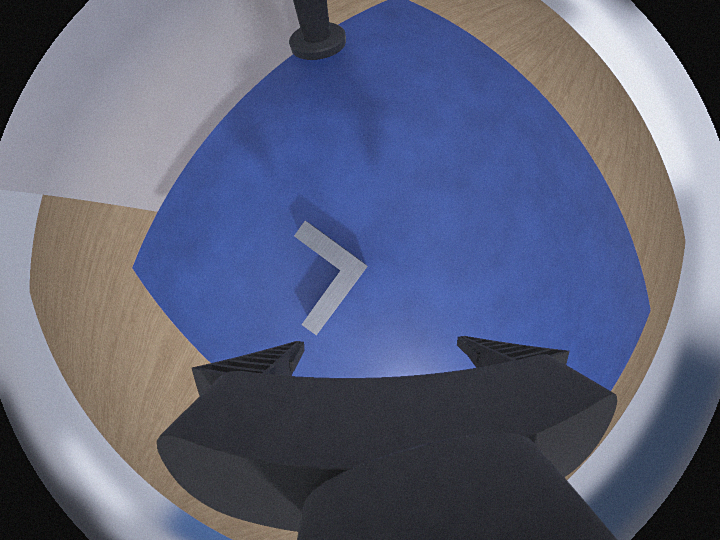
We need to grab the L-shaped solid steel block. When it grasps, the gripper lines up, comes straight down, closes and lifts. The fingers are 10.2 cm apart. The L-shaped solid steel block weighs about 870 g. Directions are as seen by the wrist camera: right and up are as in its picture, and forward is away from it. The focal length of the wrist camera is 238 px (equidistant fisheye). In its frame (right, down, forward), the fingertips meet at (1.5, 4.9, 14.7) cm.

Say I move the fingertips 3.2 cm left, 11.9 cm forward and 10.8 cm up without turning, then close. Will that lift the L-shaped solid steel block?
No
